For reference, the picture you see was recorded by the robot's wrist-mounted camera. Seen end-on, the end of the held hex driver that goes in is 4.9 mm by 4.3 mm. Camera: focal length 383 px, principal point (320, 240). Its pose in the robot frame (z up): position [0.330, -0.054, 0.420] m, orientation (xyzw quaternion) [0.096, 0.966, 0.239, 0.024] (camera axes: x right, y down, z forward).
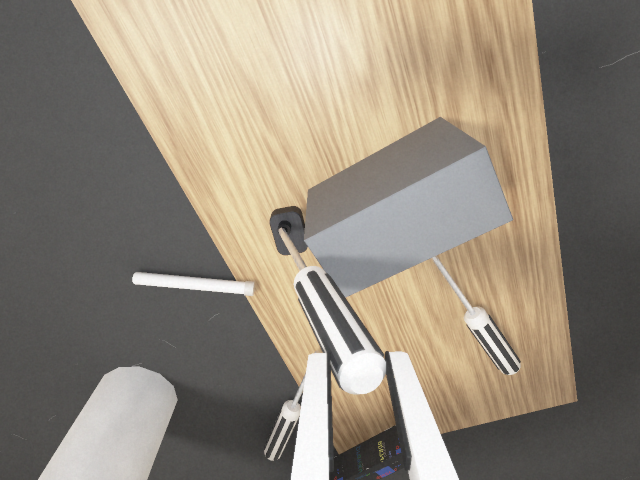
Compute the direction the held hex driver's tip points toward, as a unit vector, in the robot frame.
[0.30, 0.02, -0.95]

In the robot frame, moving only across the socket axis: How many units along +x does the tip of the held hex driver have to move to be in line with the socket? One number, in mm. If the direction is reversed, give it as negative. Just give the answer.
-1.5

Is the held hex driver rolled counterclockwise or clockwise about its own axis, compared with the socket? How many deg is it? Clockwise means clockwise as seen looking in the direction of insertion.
Can't tell exactly from this view: somewhere between 28° clockwise and 11° counterclockwise. A closer look or another angle would help.

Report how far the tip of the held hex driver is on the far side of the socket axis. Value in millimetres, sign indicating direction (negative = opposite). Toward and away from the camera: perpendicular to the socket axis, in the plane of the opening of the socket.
-0.5

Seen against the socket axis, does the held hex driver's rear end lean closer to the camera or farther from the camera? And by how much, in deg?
8° closer

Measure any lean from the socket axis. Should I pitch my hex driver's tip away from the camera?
No.

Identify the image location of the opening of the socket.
(284, 230)

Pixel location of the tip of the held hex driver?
(281, 230)

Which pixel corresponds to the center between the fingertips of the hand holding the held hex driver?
(357, 357)

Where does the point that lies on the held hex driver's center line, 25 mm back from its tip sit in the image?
(289, 243)

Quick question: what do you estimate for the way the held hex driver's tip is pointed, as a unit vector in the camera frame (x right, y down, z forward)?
[-0.29, -0.38, 0.88]

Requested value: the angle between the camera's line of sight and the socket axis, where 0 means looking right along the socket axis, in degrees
27

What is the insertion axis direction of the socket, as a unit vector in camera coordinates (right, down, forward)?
[0.00, -0.47, 0.88]

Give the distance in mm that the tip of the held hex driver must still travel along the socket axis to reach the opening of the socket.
2.0 mm

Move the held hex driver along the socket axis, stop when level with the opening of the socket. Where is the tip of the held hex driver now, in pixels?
(281, 229)

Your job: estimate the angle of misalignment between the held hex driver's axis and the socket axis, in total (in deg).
18
